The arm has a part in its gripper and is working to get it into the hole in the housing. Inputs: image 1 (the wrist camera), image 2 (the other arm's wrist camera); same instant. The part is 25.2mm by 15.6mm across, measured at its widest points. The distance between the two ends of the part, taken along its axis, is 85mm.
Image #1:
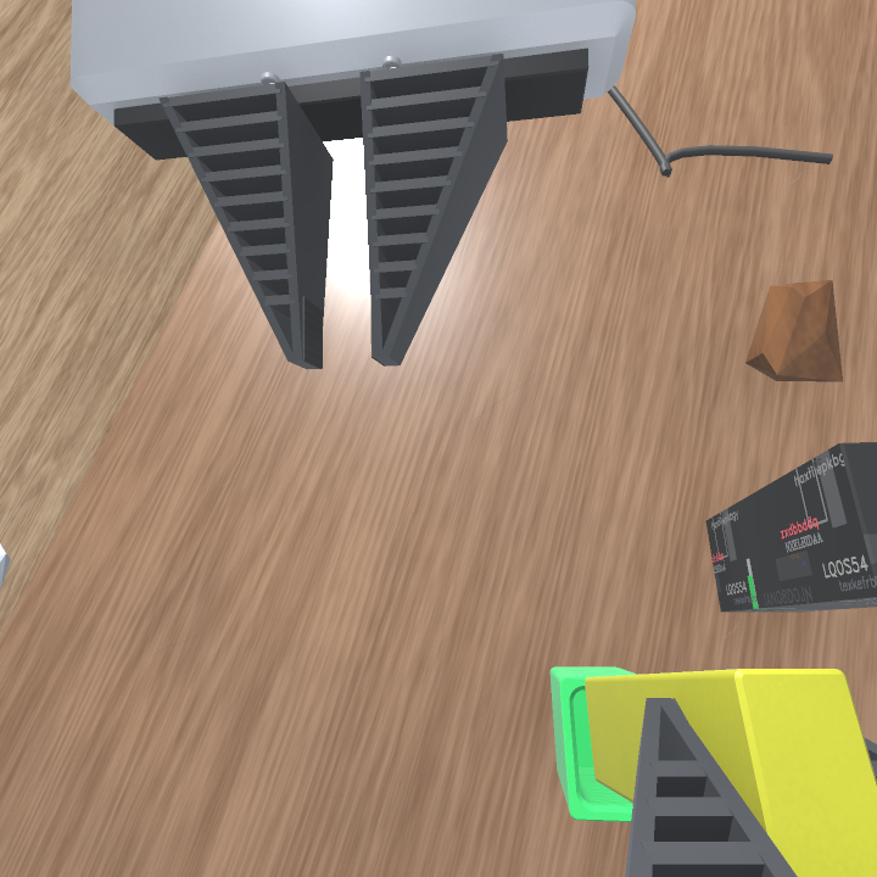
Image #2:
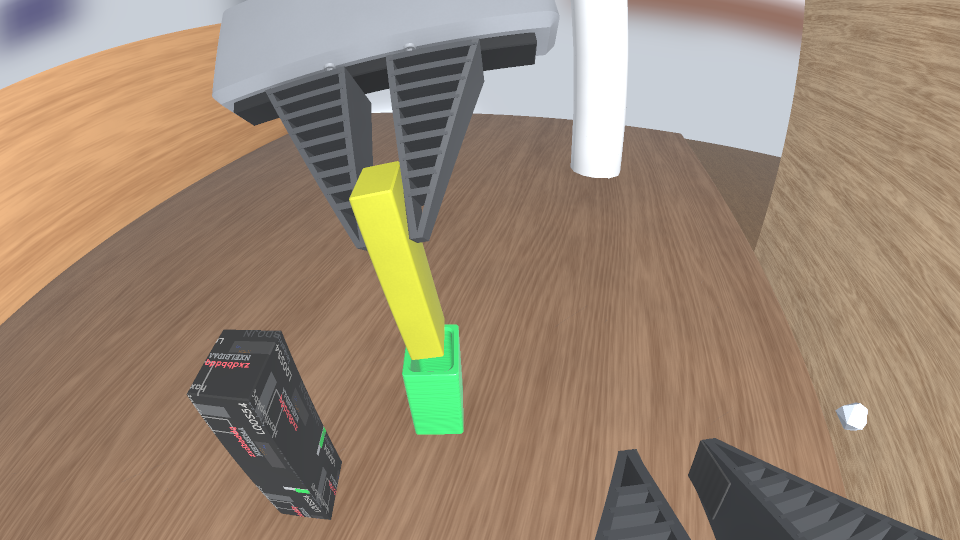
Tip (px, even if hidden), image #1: x=617, y=727
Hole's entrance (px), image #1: x=612, y=746
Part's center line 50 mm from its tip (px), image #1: x=698, y=747
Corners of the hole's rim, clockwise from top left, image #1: x=572, y=690, x=642, y=690, x=656, y=808, x=581, y=806
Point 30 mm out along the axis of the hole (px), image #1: x=634, y=772
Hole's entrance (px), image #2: x=431, y=348
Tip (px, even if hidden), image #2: x=428, y=338
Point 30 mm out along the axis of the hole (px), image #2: x=425, y=302
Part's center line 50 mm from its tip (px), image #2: x=399, y=255
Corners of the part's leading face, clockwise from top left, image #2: x=415, y=322, x=443, y=319, x=442, y=356, x=412, y=359
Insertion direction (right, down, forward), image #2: [0.02, 0.83, 0.55]
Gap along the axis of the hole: 13.2 mm
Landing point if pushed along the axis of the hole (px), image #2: x=431, y=358
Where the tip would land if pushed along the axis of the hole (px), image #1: x=609, y=720

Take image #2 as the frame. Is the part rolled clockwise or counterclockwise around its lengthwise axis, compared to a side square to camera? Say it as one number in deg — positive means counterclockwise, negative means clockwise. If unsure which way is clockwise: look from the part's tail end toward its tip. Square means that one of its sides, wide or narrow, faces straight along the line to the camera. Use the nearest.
-17

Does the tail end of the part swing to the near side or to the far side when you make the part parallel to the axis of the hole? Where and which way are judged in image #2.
Far side

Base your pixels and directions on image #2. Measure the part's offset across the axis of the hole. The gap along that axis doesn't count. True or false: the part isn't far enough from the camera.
True

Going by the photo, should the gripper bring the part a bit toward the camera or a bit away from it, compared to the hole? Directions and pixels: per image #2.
A bit away from the camera, 6.8 mm.

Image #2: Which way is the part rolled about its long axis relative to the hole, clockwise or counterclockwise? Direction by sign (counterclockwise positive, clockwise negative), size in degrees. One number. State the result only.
0

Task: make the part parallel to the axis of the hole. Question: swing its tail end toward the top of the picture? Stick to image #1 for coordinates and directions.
No

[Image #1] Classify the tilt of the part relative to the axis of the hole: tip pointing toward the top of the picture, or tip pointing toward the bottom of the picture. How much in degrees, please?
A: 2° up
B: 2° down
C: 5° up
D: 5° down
D

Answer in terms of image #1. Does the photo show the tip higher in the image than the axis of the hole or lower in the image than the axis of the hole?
Higher

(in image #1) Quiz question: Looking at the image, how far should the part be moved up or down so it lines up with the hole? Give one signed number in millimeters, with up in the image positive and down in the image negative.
-6.9 mm
